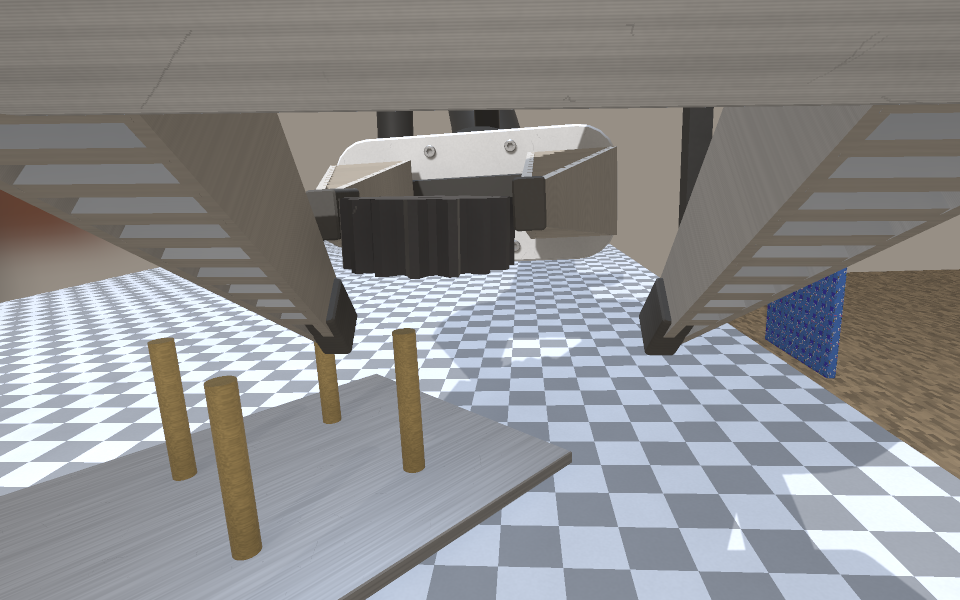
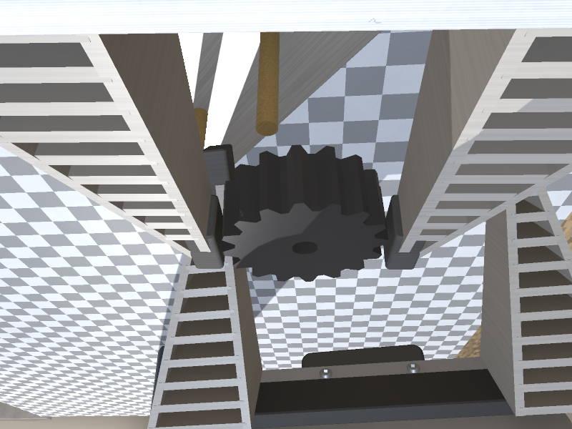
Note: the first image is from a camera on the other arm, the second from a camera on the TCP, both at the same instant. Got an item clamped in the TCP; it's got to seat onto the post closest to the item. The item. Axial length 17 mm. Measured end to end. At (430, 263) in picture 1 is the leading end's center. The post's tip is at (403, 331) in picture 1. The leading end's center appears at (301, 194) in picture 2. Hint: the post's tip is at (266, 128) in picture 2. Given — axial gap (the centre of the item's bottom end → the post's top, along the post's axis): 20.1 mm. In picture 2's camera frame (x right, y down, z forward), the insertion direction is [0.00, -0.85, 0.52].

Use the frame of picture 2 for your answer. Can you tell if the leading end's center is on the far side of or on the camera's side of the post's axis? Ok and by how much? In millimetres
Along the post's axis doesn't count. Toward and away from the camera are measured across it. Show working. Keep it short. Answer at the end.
Picture 2: leading end at (301, 194), post at (266, 128)
Picture 1: leading end at (430, 263), post at (403, 331)
Let g be the gap along the axis, d the offset away from picture 2's camera, and s the offset to the right in picture 2
s ≈ 10.4 mm
In picture 2 it looks 18.3 mm out along the axis: 0.75 g + 0.66 d - 0.03 s = 18.3
In picture 1 it looks 17.3 mm out along the axis: 0.96 g - 0.25 d - 0.08 s = 17.3
Solving: g = 20.2 mm, d = 5.2 mm
=> 5.2 mm to the far side

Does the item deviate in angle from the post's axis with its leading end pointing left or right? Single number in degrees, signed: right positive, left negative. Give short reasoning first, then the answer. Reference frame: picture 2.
Leading end at (301, 194)
10 mm back along its center line: (303, 224)
If it were straight, that would be at (302, 224)
The difference has a component of 1.3 px right
At about 3.6 px/mm, that's 1.3 / 3.6 = 0.4 mm
Its rear end leans asin(0.4 / 10) = 2° that way, so its leading end points left
=> -2
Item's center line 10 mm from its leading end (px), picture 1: (428, 226)
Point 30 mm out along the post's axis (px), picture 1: (395, 226)
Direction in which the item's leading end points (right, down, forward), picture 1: [0.01, 0.98, 0.21]
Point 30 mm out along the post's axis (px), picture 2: (264, 214)
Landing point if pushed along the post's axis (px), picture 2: (301, 140)
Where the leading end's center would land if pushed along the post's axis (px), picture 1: (434, 336)

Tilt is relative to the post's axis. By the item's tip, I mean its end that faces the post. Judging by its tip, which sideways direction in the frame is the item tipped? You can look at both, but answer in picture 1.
Left

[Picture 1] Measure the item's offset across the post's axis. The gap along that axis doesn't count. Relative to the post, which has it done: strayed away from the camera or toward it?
toward

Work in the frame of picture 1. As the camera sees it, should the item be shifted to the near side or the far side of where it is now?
the far side
